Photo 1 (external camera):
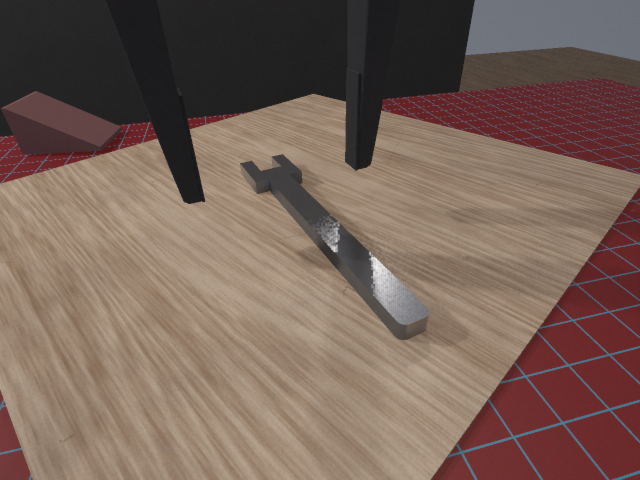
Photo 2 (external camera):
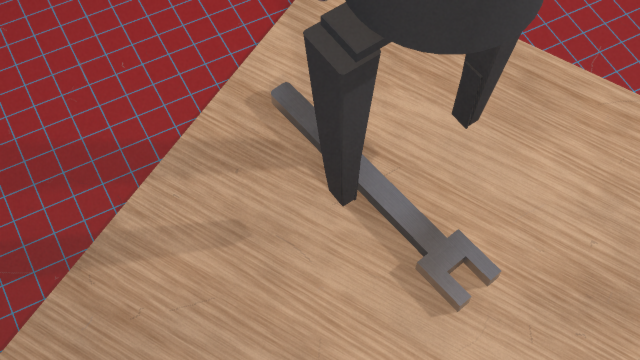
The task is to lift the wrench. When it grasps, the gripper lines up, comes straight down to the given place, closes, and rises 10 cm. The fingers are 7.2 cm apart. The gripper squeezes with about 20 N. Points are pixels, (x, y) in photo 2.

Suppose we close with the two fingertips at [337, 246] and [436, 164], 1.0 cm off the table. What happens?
The fingers miss it, and close on air.
